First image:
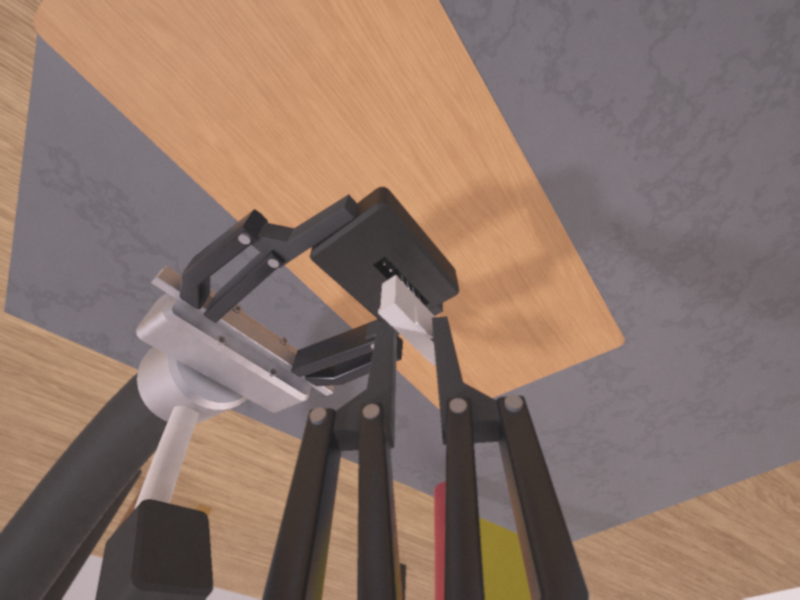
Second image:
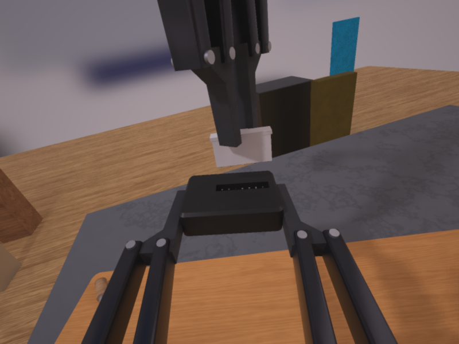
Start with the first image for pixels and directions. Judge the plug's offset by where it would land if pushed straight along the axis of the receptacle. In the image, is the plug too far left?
No
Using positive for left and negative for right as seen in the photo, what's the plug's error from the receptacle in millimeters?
-4.5 mm
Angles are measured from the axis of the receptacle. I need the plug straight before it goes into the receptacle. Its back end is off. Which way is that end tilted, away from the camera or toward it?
Toward the camera.
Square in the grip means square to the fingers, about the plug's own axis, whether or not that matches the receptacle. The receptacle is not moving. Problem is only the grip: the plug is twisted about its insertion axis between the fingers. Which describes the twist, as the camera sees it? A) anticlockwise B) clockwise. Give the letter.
A
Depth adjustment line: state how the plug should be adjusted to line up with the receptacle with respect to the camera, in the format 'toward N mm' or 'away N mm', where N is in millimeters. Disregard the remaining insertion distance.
away 0.9 mm
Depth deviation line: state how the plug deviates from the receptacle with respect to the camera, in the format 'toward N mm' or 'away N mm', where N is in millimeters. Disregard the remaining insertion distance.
toward 0.9 mm
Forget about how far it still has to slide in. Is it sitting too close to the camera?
Yes
